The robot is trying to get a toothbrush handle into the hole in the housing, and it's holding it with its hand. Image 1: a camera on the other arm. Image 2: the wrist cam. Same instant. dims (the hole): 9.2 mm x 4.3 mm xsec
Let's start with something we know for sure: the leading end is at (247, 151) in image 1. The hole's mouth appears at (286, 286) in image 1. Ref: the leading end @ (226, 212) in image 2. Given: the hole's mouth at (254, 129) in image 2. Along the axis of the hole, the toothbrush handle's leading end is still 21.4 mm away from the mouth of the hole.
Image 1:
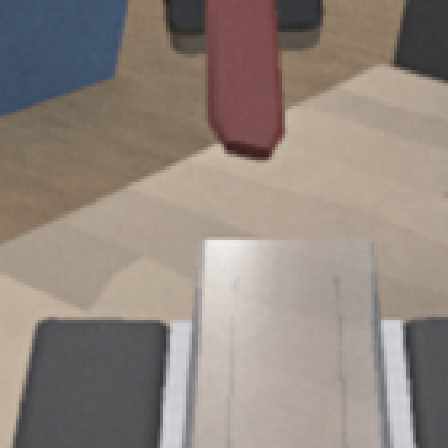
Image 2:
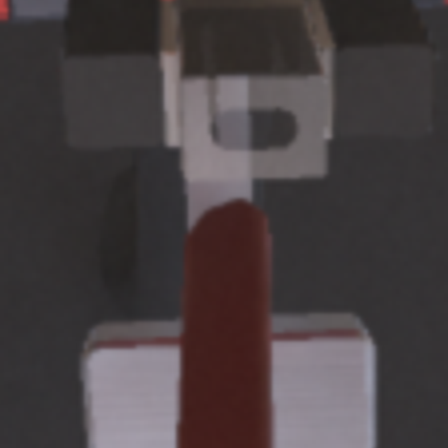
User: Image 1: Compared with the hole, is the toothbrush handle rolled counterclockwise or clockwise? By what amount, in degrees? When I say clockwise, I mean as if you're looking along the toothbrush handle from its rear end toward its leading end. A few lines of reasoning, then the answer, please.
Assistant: Across its leading end, its midline runs from (224, 145) to (270, 157)
Matched to the hole, that would run from (223, 152) to (272, 150)
So it's rolled about 20° counterclockwise
So: 20 degrees counterclockwise

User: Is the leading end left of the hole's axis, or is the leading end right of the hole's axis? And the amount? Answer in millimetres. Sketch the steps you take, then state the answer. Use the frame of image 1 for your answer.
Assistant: Leading end at (247, 151), hole at (286, 286)
Gap along the axis ≈ 21.4 mm
Pushed straight in, it lands at (243, 280)
Its miss has a component of 42.4 px left
Scale that way ≈ 11.39 px/mm
Offset = 42.4 / 11.39 = 3.7 mm
So: 3.7 mm left

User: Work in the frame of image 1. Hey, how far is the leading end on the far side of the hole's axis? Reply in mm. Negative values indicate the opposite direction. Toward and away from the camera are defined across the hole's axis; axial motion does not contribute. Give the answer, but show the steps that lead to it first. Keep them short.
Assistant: Image 1: leading end at (247, 151), hole at (286, 286)
Image 2: leading end at (226, 212), hole at (254, 129)
Let g be the gap along the axis, d the offset away from image 1's camera, and s the offset to the right in image 1
s ≈ -3.7 mm
In image 1 it looks 13.5 mm out along the axis: 0.61 g - 0.79 d - 0.02 s = 13.5
In image 2 it looks 6.8 mm out along the axis: 0.31 g - 0.94 d + 0.11 s = 6.8
Solving: g = 21.1 mm, d = -0.7 mm
So: -0.7

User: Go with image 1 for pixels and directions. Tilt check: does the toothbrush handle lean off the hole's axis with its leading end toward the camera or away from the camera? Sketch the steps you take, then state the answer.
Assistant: Leading end at (247, 151)
20 mm back along its center line: (241, 34)
If it were straight, that would be at (250, 53)
The difference has a component of 19.3 px toward the camera
At about 7.93 px/mm, that's 19.3 / 7.93 = 2.4 mm
Its rear end leans asin(2.4 / 20) = 7° that way, so its leading end points away from the camera
So: Away

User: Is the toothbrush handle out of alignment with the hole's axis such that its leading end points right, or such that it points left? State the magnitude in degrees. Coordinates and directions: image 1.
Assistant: 3 degrees right

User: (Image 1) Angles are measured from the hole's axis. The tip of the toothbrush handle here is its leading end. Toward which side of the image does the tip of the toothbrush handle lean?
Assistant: Right
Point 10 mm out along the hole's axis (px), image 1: (285, 222)
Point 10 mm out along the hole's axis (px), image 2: (259, 162)
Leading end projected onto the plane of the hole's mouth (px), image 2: (219, 137)

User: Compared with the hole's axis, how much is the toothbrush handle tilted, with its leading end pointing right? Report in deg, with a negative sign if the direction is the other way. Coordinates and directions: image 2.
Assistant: 3
